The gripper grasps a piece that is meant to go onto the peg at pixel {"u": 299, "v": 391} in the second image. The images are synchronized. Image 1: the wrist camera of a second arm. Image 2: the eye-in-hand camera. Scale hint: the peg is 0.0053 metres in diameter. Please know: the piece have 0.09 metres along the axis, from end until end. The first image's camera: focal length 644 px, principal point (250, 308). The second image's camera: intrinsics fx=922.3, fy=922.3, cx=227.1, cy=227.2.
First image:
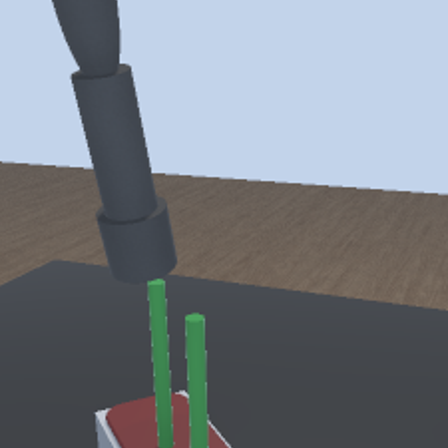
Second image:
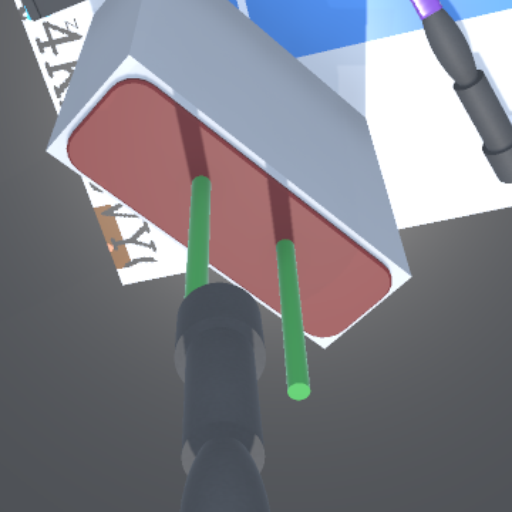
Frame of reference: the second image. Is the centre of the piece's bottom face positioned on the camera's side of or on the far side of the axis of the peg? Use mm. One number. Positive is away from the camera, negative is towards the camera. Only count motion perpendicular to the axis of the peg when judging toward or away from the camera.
-36.5
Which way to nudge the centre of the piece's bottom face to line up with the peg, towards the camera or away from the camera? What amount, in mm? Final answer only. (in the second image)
away, 36.5 mm
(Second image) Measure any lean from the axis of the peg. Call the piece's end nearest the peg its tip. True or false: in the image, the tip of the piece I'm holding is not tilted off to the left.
False
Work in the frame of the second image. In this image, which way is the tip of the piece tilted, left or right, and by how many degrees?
Left, 2 degrees
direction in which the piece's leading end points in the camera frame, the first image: [0.10, 0.83, 0.55]
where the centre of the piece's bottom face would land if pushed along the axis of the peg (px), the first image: (148, 336)
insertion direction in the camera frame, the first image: [0.00, 0.92, 0.38]
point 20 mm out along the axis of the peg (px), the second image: (305, 456)
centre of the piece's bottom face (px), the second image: (219, 320)
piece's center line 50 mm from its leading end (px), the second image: (223, 475)
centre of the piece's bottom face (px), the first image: (144, 266)
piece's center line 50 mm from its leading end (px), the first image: (95, 48)
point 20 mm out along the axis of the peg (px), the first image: (152, 218)
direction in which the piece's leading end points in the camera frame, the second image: [-0.02, -0.35, 0.94]
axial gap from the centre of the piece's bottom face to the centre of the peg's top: 18.5 mm
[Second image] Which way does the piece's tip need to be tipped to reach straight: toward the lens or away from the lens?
Toward the lens, by 12°.
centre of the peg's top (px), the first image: (156, 281)
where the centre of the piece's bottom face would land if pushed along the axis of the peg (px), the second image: (219, 265)
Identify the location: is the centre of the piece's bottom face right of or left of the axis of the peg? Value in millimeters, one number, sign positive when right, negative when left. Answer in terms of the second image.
-16.1
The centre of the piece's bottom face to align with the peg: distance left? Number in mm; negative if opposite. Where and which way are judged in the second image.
-16.1
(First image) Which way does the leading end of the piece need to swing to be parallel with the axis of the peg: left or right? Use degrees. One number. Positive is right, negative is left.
-7
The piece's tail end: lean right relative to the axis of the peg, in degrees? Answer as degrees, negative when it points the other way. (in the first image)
-7
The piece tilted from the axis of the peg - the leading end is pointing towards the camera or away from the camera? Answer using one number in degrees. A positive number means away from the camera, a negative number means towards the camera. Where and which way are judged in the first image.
10
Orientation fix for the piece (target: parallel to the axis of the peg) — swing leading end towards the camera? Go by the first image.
yes
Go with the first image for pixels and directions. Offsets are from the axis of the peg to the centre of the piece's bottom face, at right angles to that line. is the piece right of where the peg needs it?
no
